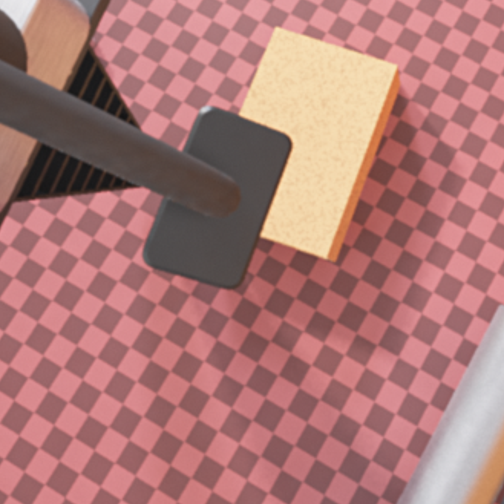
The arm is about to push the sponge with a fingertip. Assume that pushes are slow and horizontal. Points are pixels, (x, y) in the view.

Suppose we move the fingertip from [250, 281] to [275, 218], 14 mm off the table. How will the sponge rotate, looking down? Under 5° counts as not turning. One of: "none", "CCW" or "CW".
none
